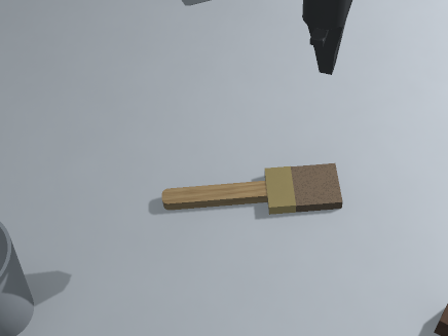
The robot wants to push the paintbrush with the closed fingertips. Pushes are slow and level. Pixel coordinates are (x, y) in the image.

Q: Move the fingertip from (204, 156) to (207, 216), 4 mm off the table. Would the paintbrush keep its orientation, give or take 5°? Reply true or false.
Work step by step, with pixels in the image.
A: In the image, it goes mostly down.
The center of mass is at (268, 191).
The push's line passes left of the center of mass.
Pushing down, left of the center of mass, turns it counterclockwise.
Answer: false
